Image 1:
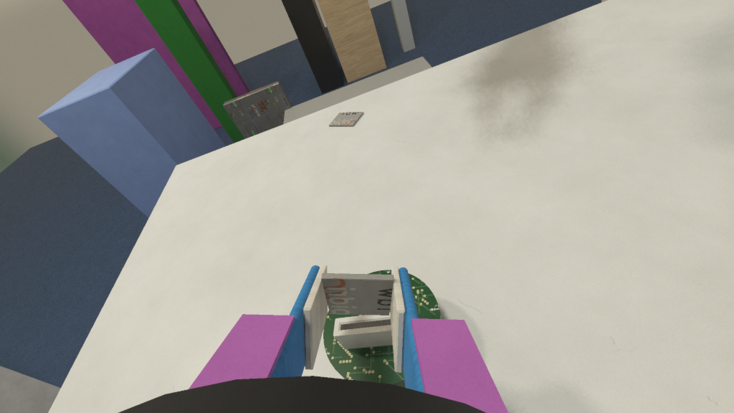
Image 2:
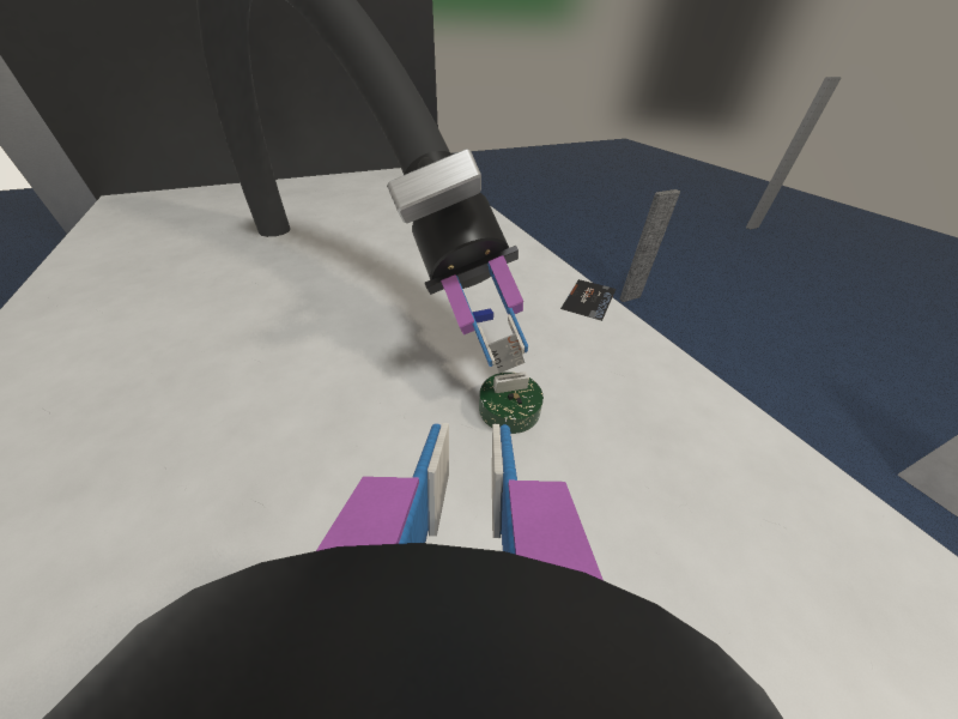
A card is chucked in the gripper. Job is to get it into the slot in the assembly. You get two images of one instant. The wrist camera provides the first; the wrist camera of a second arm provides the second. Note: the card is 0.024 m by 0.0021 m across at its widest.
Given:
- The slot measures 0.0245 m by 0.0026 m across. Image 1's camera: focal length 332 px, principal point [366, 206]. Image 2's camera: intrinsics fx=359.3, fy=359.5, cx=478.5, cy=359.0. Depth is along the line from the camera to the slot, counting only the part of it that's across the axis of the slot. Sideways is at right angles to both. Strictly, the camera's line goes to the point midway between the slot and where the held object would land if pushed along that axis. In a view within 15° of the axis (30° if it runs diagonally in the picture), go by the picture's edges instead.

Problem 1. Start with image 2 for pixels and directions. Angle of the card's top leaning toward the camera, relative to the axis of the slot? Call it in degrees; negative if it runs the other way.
0.0
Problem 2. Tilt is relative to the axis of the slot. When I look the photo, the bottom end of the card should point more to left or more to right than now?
left
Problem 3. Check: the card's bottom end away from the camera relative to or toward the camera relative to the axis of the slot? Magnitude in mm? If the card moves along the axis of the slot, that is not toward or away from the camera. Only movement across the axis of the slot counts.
0 mm
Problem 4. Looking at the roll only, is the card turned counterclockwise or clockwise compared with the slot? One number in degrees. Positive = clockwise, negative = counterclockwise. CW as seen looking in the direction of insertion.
0.0
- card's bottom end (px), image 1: [359, 312]
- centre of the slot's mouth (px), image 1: [366, 323]
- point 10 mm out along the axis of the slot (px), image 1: [359, 312]
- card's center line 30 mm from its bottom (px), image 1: [357, 279]
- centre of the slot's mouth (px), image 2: [511, 376]
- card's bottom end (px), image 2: [511, 367]
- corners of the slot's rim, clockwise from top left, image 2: [498, 377], [524, 373], [525, 375], [498, 380]
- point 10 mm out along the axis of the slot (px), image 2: [512, 368]
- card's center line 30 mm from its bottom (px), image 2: [502, 341]
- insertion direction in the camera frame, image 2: [-0.02, 0.74, 0.67]
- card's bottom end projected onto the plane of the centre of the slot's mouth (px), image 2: [510, 376]
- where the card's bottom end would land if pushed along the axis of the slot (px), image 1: [368, 324]
